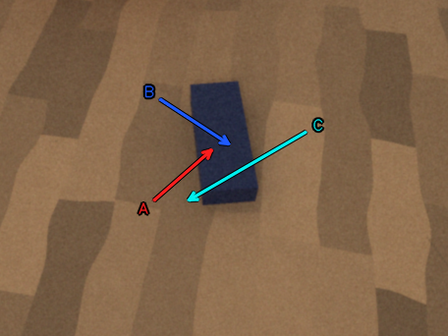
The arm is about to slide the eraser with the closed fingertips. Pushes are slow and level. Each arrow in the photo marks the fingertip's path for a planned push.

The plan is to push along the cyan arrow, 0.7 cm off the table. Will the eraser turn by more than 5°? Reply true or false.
true
